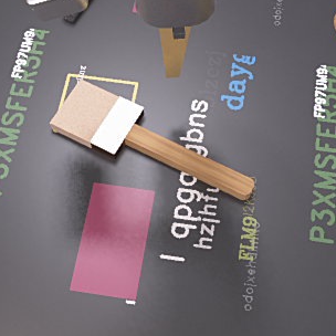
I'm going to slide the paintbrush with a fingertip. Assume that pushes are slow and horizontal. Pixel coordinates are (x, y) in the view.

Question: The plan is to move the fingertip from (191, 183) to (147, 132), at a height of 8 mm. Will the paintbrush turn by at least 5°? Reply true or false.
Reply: true
